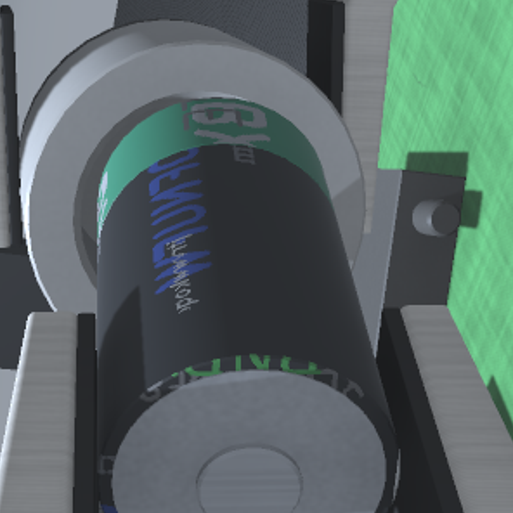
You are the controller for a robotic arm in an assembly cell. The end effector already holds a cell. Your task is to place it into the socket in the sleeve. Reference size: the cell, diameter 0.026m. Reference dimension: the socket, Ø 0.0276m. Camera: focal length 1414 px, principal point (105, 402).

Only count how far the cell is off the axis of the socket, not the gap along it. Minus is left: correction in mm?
-0.8 mm
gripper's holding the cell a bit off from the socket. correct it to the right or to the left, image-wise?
to the left
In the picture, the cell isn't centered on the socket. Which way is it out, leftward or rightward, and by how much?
Rightward, 0.8 mm
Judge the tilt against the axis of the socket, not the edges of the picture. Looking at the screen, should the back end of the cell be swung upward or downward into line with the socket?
upward
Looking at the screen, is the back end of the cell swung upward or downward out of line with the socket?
downward
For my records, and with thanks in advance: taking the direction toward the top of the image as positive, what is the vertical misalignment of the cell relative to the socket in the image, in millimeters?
+2.9 mm
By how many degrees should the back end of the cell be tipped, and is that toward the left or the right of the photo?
4°, toward the right.
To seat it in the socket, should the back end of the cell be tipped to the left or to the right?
right
